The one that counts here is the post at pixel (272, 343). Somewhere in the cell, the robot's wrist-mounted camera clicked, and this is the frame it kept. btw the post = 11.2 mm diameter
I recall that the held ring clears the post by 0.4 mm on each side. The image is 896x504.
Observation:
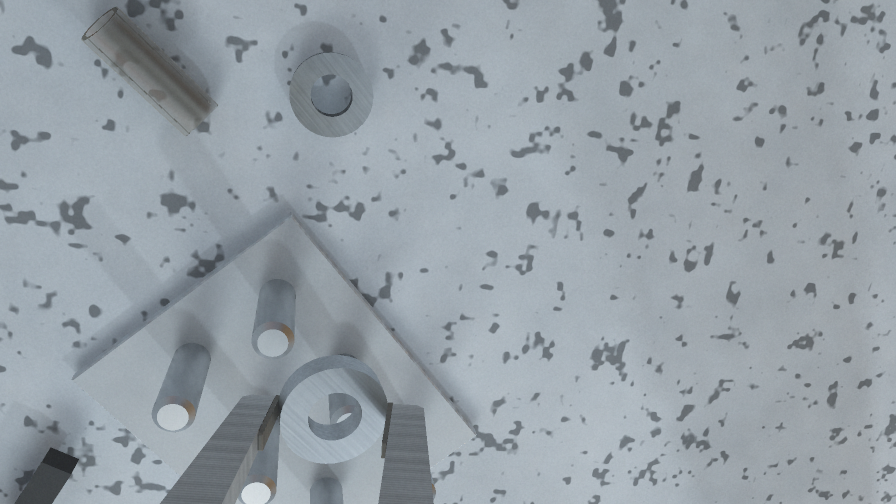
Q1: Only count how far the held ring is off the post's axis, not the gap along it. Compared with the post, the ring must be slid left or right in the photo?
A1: Left

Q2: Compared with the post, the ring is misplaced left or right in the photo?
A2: Right

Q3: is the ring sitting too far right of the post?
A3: yes

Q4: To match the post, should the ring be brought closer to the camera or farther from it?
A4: Closer

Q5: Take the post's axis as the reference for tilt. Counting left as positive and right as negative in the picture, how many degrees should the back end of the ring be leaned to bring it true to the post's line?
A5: 5.9°
